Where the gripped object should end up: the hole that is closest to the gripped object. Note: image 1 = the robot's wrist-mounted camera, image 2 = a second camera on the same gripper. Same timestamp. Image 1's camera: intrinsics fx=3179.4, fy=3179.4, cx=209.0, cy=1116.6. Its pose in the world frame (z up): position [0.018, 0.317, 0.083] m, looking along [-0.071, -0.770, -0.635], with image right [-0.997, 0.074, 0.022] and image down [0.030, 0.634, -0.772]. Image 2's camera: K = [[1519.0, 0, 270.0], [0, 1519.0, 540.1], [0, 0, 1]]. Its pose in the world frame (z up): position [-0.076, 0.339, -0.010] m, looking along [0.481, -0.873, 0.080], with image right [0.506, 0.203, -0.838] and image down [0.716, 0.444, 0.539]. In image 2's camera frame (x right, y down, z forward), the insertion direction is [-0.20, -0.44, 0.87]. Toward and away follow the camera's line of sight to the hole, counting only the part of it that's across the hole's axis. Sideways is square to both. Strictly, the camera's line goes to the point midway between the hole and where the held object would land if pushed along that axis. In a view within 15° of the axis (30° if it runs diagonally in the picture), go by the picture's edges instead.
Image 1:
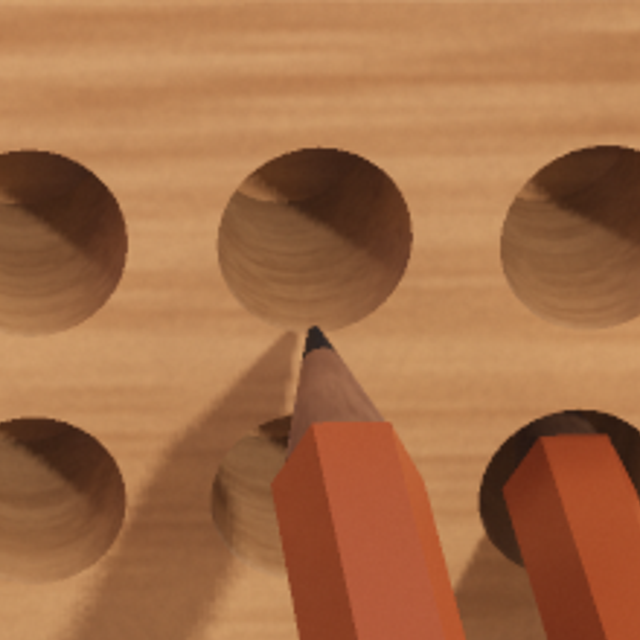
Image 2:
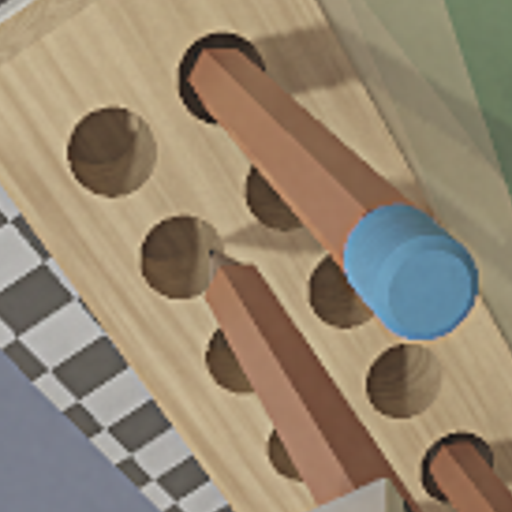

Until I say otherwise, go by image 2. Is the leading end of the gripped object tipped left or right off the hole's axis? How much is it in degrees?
0°
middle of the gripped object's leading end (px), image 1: (314, 332)
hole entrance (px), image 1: (314, 242)
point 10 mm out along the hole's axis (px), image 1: (330, 310)
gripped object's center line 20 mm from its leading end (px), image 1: (347, 482)
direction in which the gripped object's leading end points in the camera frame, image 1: [-0.07, -0.63, 0.77]
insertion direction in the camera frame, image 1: [-0.07, -0.63, 0.77]
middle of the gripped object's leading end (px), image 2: (212, 252)
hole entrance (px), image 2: (182, 258)
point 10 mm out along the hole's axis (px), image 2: (193, 277)
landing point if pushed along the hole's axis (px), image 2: (207, 243)
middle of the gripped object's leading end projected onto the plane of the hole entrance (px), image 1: (307, 303)
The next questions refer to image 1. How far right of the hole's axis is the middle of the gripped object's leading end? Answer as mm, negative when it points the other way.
-1
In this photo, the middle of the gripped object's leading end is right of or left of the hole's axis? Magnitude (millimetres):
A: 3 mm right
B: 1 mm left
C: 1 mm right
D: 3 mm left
B
